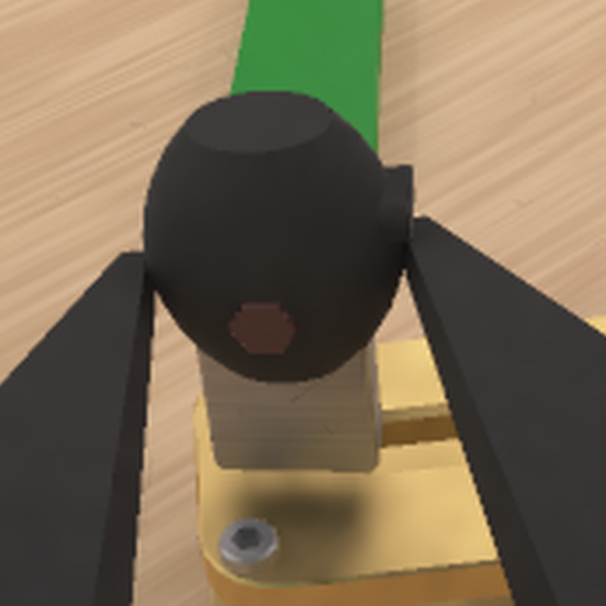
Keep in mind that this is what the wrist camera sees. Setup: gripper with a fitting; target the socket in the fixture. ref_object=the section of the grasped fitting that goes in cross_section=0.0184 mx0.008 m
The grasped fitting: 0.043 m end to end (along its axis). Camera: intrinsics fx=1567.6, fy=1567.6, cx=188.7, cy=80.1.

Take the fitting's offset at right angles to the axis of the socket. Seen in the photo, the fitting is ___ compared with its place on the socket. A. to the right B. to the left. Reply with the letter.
B
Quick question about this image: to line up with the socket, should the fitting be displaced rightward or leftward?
It should be displaced rightward.
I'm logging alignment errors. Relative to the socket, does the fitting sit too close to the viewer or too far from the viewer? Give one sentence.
It sits too close to the viewer.
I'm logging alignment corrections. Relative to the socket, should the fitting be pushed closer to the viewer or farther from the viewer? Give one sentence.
It should be pushed farther from the viewer.
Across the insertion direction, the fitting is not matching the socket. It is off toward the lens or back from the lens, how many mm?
Toward the lens, 5.0 mm.
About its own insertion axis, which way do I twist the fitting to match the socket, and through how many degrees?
Counterclockwise, through 11 degrees.
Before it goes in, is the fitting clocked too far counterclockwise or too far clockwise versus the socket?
clockwise
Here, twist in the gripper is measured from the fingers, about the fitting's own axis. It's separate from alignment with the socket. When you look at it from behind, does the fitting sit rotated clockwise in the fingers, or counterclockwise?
clockwise
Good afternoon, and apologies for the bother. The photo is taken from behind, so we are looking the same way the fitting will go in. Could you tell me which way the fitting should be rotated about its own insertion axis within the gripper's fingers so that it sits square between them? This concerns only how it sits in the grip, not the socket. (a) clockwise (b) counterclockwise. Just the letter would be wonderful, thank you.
b
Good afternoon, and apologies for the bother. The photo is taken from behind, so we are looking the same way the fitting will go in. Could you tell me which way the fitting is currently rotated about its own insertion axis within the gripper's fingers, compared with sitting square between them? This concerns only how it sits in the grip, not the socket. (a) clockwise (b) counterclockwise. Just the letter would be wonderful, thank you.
a
